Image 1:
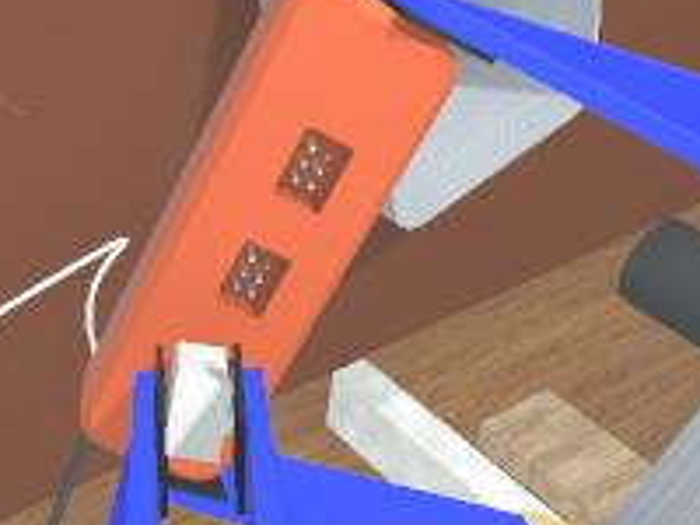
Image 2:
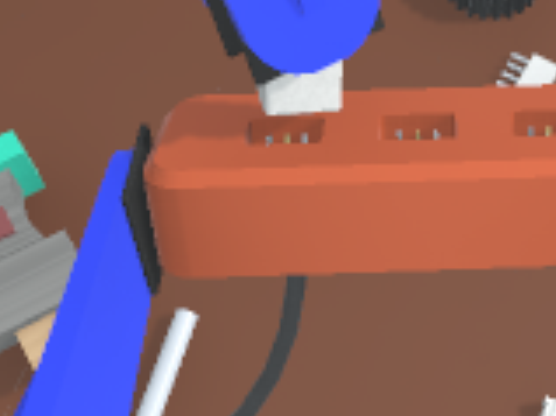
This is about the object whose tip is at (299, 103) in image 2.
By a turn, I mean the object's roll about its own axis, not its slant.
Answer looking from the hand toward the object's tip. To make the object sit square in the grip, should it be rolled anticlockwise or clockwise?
Anticlockwise

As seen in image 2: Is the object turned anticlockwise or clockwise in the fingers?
Clockwise
